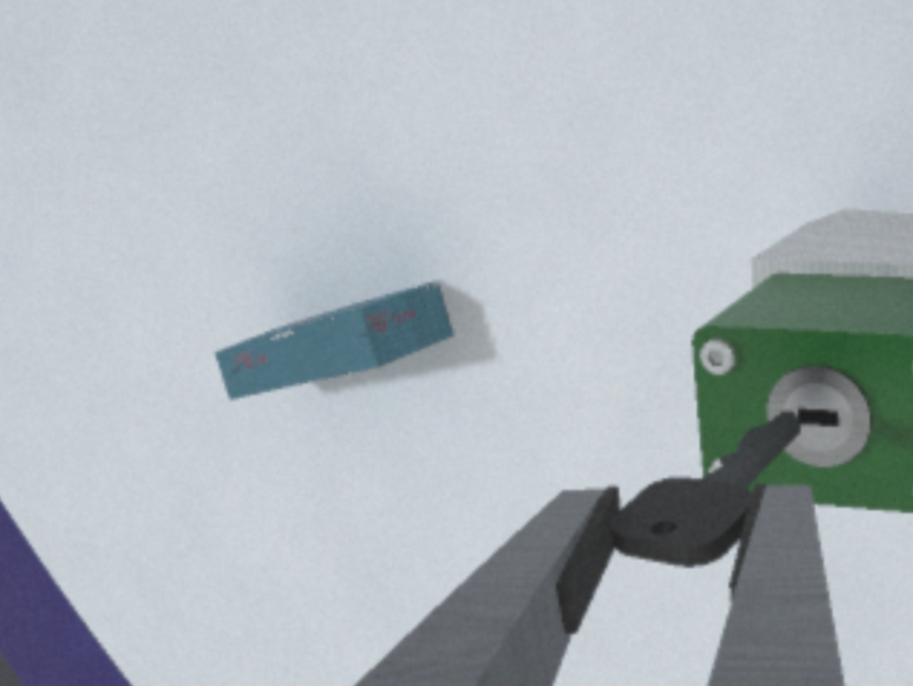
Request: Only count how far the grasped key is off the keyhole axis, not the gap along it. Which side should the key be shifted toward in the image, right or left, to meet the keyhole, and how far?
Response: Right, 4 mm
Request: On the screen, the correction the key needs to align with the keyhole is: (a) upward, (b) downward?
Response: (b) downward
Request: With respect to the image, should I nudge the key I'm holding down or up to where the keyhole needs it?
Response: down
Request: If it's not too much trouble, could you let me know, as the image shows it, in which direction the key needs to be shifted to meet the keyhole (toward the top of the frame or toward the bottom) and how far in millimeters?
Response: Toward the bottom of the frame, 2 mm
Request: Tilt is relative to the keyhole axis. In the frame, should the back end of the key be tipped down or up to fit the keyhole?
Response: up
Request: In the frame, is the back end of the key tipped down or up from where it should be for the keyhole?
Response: down
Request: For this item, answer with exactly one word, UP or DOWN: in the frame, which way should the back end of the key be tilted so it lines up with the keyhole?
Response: UP
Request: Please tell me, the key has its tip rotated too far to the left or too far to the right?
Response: Too far to the right.
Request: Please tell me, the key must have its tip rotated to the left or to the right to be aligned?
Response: To the left.
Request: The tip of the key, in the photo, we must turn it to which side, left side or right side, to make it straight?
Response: left
